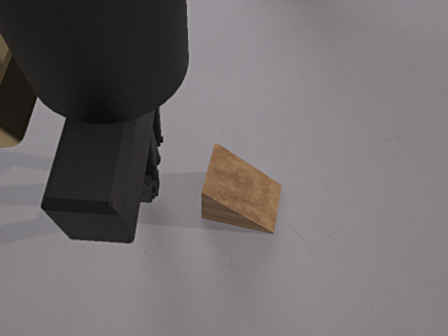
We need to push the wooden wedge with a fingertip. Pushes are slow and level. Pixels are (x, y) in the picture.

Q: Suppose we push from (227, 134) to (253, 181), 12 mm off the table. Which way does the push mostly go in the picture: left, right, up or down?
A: down

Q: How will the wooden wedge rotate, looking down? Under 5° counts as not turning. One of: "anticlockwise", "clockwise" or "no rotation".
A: clockwise
